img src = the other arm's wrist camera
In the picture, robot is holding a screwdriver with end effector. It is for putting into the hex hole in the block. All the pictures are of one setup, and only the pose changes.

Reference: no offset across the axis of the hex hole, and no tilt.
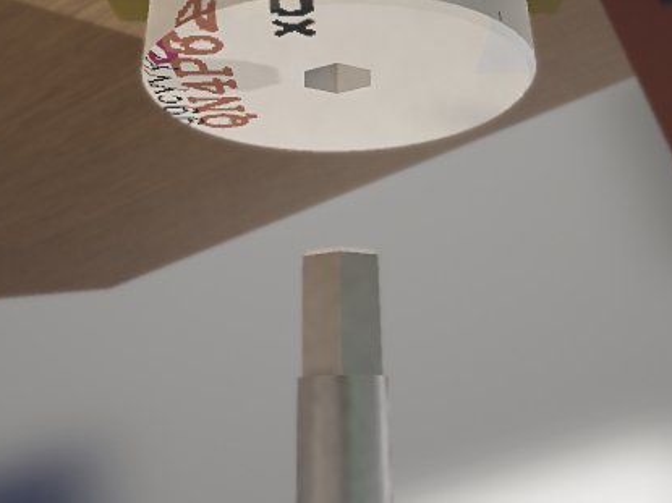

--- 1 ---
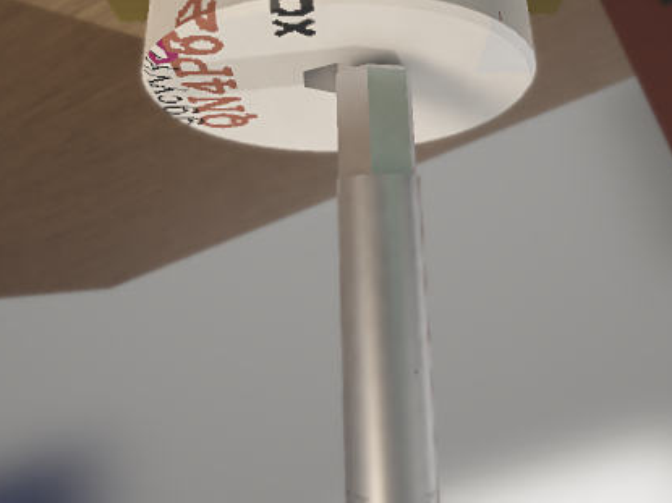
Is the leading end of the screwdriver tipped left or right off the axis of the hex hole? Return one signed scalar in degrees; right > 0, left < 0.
0

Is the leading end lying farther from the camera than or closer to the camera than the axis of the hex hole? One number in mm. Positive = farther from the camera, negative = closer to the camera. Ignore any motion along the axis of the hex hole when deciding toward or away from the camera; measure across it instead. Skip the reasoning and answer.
-3.9

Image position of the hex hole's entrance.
(337, 78)

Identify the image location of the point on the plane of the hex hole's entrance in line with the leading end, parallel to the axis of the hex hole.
(373, 62)

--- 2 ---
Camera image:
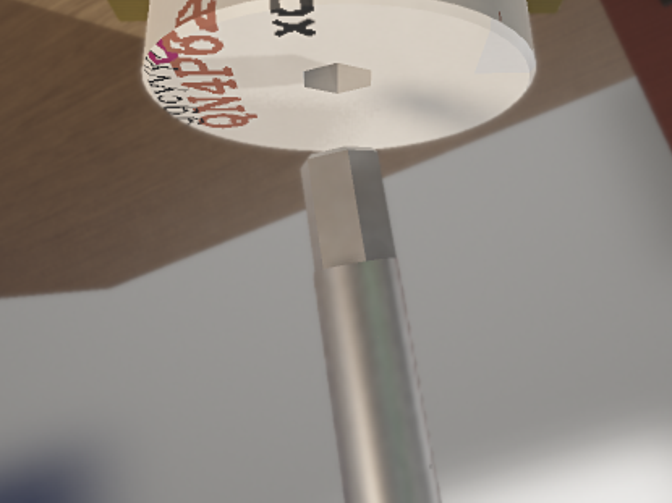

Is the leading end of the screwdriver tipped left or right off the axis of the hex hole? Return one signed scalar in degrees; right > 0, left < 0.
-8

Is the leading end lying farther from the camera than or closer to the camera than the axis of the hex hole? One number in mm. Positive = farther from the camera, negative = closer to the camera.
-1.8

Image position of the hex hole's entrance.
(337, 78)

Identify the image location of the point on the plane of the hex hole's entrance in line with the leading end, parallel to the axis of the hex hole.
(336, 71)

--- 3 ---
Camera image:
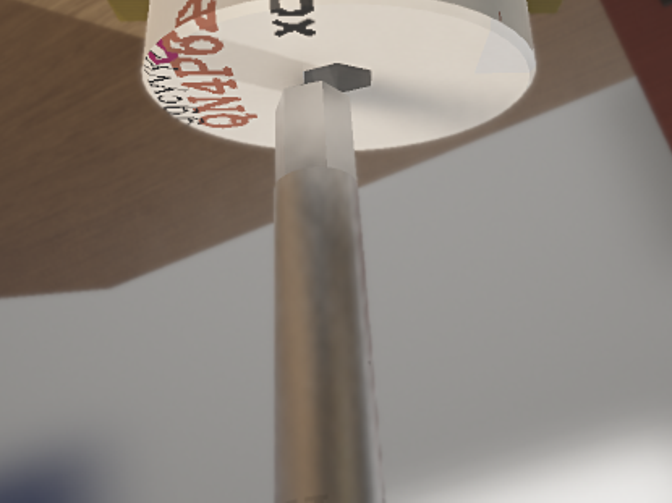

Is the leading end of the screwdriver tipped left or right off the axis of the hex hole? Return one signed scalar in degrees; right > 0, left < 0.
-2

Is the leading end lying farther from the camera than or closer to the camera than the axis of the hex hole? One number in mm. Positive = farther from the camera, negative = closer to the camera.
0.2

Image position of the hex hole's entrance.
(337, 78)

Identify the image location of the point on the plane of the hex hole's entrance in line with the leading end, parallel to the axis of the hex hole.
(312, 79)

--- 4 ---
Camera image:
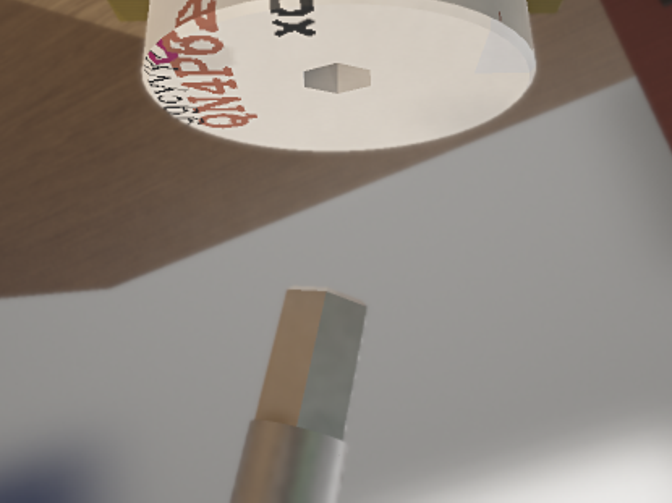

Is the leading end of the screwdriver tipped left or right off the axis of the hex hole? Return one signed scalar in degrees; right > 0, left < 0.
13

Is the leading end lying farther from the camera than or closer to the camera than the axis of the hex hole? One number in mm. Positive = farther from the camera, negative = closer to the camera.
-4.1

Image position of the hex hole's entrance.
(337, 78)

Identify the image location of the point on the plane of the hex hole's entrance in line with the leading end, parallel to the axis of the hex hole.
(326, 62)
